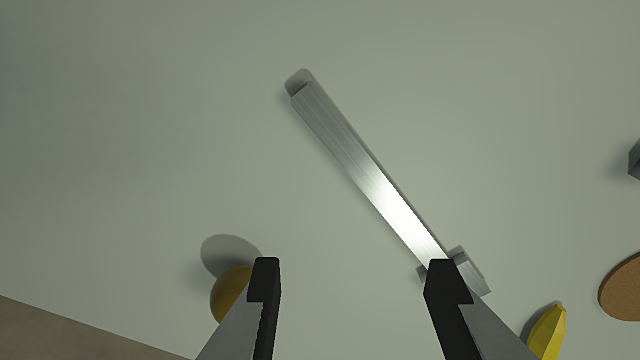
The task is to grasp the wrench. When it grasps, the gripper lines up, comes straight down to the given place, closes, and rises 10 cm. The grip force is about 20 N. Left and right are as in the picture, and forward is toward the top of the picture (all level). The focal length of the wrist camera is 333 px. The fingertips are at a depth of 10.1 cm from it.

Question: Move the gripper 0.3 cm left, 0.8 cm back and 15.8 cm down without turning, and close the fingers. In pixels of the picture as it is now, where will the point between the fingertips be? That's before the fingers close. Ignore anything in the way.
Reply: (330, 127)

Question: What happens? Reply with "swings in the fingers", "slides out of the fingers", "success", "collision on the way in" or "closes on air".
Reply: swings in the fingers
